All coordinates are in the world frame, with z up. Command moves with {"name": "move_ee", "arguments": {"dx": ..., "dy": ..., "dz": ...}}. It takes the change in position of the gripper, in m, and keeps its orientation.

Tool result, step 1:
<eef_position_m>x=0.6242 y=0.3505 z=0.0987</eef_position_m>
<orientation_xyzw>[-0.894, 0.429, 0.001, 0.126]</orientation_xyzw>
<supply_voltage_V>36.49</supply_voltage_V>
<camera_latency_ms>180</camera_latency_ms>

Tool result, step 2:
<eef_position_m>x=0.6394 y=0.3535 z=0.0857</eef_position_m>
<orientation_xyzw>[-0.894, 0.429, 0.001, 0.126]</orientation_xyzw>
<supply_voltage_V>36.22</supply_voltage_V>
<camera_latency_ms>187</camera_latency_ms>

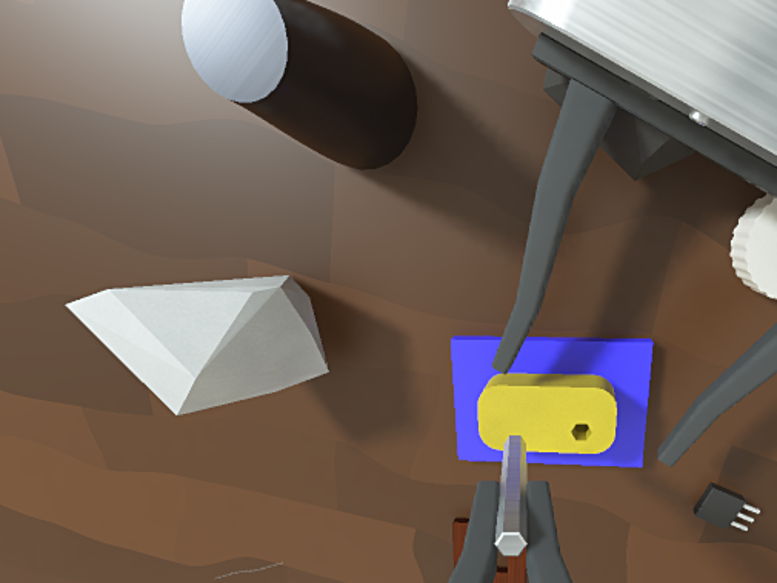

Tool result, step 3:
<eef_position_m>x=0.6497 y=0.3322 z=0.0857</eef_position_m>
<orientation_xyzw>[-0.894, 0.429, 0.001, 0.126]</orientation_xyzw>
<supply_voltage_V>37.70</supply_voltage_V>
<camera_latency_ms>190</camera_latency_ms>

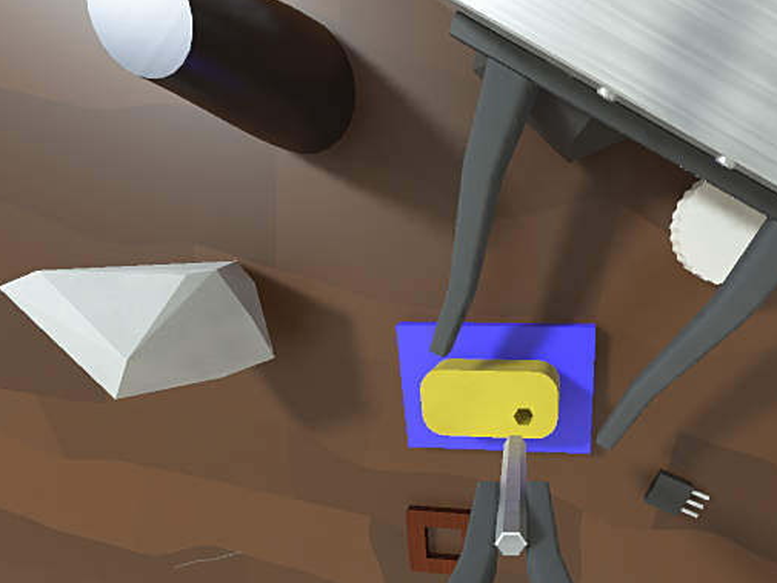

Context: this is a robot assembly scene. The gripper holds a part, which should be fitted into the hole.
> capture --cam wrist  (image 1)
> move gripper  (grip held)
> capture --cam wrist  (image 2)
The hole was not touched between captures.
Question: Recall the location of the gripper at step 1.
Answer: x=0.6242 y=0.3505 z=0.0987
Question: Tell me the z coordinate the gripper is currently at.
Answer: 0.0857 m
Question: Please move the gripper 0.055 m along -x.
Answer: {"name": "move_ee", "arguments": {"dx": -0.0550, "dy": 0.0000, "dz": 0.0000}}
